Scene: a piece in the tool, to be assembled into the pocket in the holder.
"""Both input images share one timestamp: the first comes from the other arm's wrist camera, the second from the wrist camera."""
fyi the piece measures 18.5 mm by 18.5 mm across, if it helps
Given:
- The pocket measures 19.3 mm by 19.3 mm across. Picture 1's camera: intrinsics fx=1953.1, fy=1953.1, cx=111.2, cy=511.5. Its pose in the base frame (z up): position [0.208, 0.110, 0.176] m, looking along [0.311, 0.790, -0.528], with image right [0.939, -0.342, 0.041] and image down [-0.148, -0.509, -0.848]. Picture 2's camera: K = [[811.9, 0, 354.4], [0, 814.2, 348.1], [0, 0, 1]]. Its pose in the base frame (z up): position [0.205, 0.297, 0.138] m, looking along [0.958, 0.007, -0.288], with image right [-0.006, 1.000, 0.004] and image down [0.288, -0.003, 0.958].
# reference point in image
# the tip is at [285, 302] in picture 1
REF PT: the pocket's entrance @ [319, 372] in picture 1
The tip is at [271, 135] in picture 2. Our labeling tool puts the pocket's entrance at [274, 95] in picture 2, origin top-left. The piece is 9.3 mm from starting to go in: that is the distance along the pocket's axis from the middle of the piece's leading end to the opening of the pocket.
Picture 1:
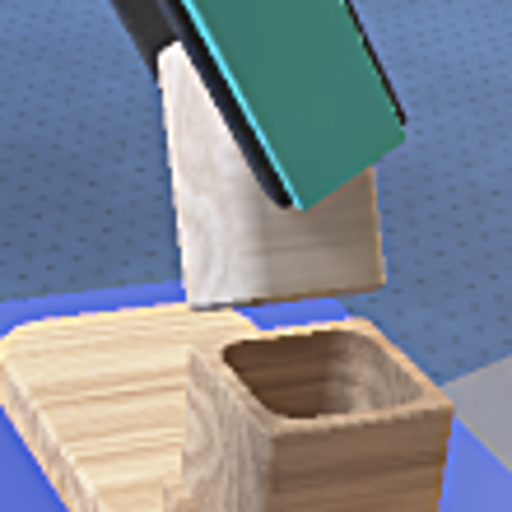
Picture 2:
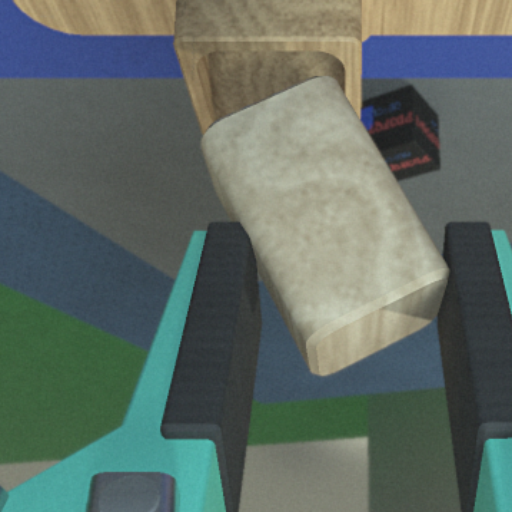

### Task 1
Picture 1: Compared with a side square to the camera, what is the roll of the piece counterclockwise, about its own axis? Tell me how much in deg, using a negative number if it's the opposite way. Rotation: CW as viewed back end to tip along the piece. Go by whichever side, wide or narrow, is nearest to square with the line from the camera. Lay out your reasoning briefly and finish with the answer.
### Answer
Across its tip, its midline runs from [216, 311] to [353, 294]
Square to the camera, that would run from [210, 311] to [361, 293]
So it's rolled about 24° counterclockwise
So: +24
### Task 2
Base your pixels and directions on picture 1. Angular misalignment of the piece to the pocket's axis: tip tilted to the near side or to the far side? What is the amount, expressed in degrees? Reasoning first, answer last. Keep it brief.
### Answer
If it were straight, the piece would be seen about 65° from end-on
It's seen about 90° from end-on
Its back end leans 90 - 65 = 25° to the far side, so its tip points to the near side
So: 25° to the near side
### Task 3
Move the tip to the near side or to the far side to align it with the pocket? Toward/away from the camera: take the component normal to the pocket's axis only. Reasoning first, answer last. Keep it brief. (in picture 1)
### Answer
Picture 1: tip at [285, 302], pocket at [319, 372]
Picture 2: tip at [271, 135], pocket at [274, 95]
Let g be the gap along the axis, d the offset away from picture 1's camera, and s the offset to the right in picture 1
s ≈ -4.6 mm
In picture 1 it looks 7.3 mm out along the axis: 0.89 g + 0.46 d + 0.01 s = 7.3
In picture 2 it looks -0.3 mm across the axis (right is positive): 0.93 d - 0.37 s = -0.3
Solving: g = 9.4 mm, d = -2.2 mm
So: far side
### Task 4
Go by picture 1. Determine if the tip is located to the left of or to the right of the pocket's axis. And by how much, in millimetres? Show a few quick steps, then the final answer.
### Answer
Tip at [285, 302], pocket at [319, 372]
Gap along the axis ≈ 9.3 mm
Pushed straight in, it lands at [278, 376]
Its miss has a component of 40.8 px left
Scale that way ≈ 8.82 px/mm
Offset = 40.8 / 8.82 = 4.6 mm
So: 4.6 mm left
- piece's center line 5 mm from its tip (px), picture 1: [280, 257]
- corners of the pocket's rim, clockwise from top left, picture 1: [209, 345], [358, 325], [435, 400], [277, 423]
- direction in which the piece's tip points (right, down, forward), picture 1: [0.12, 0.99, 0.10]
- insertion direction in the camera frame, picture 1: [-0.04, 0.85, 0.53]
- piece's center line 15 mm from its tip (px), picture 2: [325, 231]
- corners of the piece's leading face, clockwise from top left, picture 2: [200, 126], [328, 69], [331, 143], [222, 194]
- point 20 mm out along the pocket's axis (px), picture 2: [271, 229]
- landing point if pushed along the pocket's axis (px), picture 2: [273, 73]
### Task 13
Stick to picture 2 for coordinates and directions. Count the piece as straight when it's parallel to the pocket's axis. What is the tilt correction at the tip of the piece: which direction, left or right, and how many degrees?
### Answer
Right, 27°
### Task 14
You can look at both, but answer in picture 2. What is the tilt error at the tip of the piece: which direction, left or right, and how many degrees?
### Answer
Left, 27°
